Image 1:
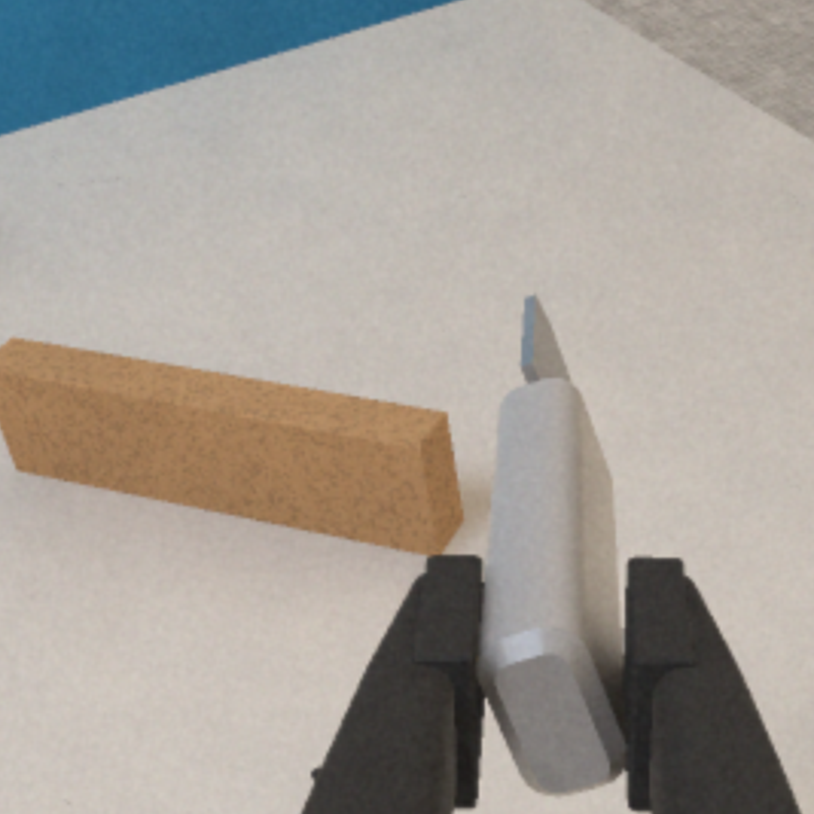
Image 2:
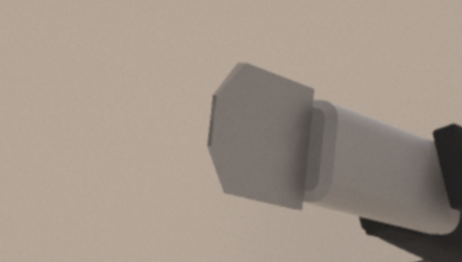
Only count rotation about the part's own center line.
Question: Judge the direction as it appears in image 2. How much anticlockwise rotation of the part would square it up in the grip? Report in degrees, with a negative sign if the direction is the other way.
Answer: 20

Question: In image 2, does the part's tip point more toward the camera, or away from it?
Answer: toward
